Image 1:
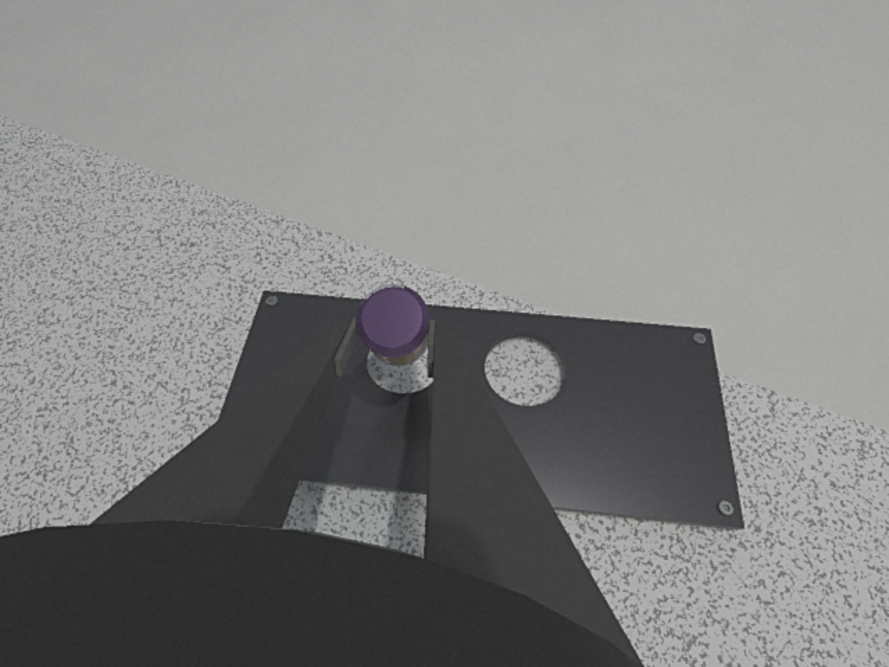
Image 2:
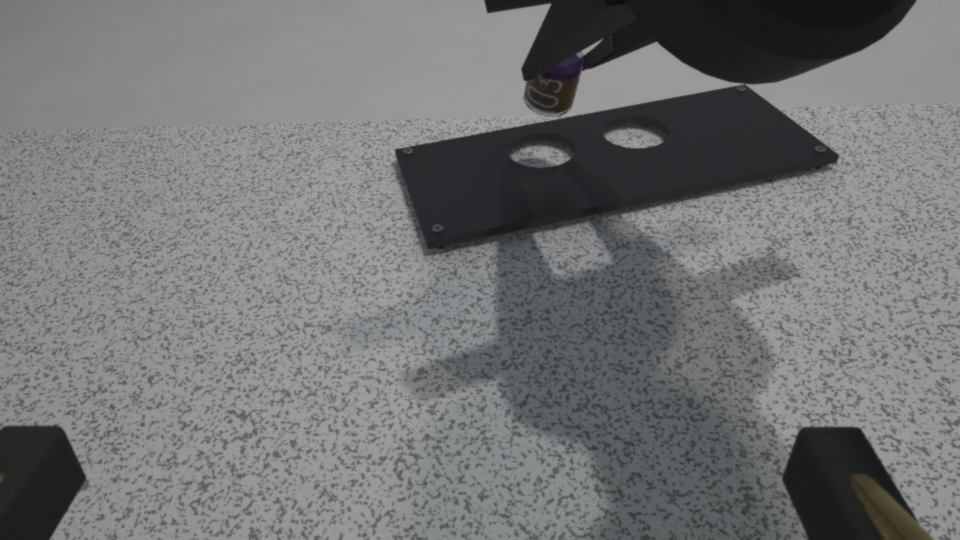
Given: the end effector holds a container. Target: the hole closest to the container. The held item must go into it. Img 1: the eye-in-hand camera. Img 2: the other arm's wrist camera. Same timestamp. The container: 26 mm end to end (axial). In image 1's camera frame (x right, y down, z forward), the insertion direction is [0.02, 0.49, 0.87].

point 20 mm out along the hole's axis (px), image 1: (400, 330)
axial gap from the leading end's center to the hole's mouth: 25.1 mm
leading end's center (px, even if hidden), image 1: (399, 335)
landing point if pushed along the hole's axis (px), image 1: (405, 368)
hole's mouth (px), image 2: (541, 149)
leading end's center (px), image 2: (547, 102)
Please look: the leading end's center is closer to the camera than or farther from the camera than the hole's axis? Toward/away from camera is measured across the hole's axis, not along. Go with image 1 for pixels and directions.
closer
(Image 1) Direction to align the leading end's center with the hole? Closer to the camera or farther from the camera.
farther
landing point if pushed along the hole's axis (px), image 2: (547, 154)
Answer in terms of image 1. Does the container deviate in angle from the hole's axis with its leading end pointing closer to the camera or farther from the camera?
farther
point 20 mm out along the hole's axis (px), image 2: (541, 109)
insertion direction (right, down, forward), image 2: [0.06, 0.76, 0.64]
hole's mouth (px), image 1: (405, 356)
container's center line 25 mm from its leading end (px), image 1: (392, 318)
